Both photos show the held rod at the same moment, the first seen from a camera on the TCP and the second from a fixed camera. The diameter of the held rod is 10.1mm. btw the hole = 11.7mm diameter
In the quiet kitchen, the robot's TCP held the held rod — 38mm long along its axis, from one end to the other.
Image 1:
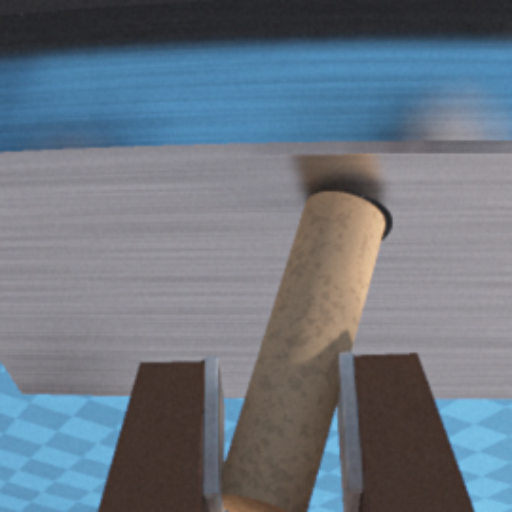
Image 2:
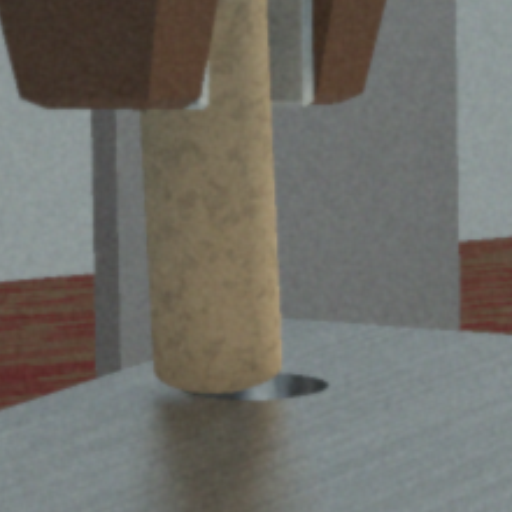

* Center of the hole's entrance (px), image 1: x=346, y=222
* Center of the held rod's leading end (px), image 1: x=344, y=215
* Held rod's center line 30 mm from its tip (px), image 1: x=279, y=441
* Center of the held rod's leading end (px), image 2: x=217, y=366
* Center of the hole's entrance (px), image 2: x=254, y=386
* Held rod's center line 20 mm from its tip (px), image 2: x=206, y=128
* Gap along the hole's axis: 1 mm
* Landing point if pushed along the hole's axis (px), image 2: x=218, y=383
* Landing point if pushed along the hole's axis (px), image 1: x=344, y=207

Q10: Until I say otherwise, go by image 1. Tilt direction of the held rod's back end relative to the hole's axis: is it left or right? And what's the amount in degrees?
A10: Left, 12.4 degrees

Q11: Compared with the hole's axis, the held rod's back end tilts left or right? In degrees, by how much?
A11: Left, 12.4 degrees

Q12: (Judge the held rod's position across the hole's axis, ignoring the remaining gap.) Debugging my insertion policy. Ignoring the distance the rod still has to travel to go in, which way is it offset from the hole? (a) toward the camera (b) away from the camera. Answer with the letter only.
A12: a

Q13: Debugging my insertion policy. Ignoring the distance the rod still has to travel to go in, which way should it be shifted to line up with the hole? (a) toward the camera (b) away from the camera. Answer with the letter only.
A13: b

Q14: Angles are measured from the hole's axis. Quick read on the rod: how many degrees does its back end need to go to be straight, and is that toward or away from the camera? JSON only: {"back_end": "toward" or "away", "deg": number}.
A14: {"back_end": "toward", "deg": 5.9}
